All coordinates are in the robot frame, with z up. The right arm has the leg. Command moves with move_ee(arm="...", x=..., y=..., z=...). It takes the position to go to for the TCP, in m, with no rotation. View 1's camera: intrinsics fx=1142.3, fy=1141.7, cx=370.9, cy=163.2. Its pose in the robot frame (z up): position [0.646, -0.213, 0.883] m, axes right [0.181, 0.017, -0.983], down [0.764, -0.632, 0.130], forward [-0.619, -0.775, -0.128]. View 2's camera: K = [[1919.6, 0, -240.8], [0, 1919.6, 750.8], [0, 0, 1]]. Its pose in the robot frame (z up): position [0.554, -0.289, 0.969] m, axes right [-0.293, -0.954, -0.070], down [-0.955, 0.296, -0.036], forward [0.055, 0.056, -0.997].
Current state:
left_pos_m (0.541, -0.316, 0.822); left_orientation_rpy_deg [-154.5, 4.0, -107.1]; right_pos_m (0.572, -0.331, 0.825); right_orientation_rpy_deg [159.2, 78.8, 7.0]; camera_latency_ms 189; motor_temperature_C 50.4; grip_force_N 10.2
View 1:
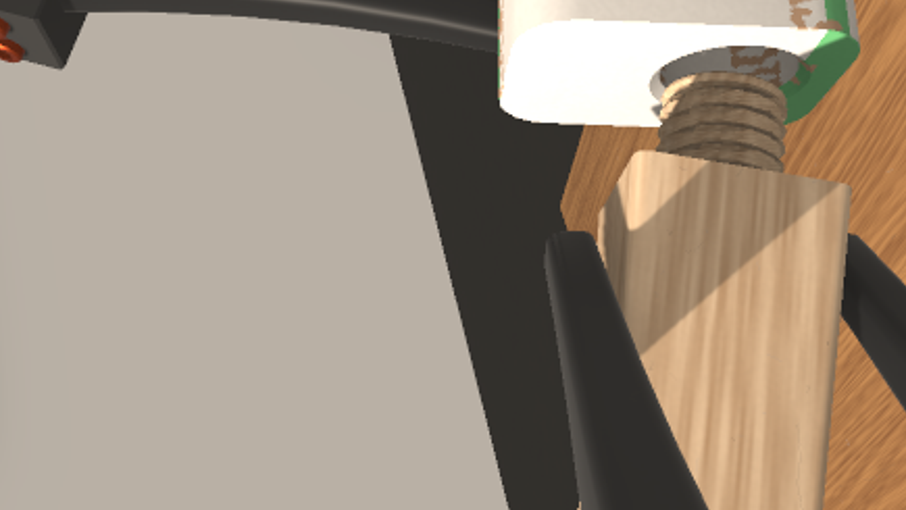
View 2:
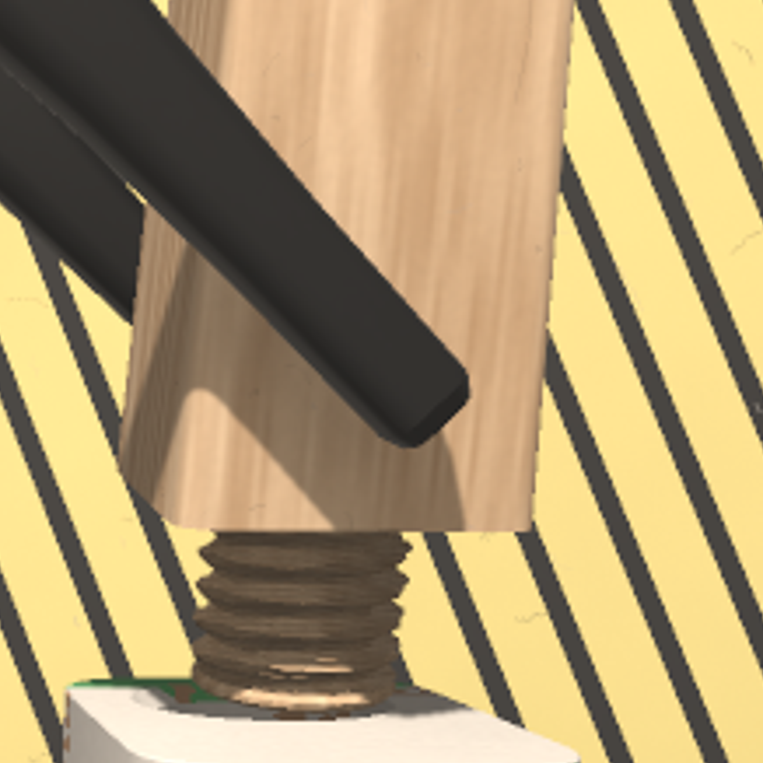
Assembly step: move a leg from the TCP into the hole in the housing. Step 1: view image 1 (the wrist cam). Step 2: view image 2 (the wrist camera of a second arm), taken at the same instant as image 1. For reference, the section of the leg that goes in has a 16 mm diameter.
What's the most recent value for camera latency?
189 ms
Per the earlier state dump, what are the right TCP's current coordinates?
(0.572, -0.331, 0.825)
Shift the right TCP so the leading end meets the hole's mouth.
move_ee(arm="right", x=0.572, y=-0.329, z=0.825)
